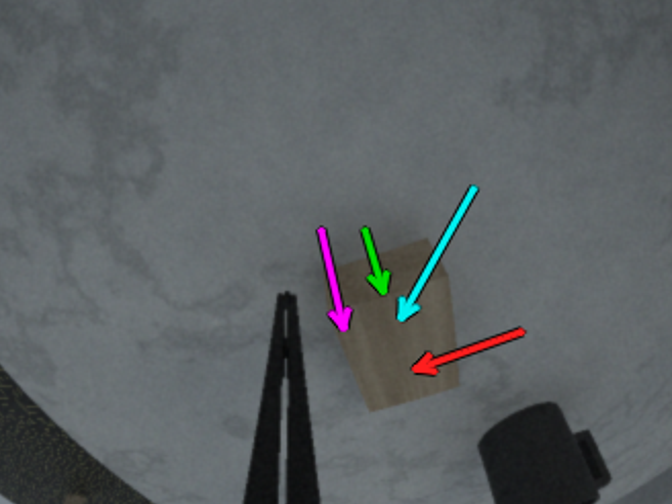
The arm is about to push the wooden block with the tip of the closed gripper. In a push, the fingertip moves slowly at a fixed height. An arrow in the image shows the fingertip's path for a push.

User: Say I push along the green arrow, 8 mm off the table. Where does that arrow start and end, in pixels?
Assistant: From (365, 230) to (383, 291)

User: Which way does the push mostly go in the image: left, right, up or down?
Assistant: down

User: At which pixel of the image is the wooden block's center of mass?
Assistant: (398, 334)

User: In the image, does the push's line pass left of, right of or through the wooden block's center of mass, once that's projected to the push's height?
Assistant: Through it

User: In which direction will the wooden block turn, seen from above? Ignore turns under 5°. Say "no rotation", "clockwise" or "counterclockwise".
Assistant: no rotation
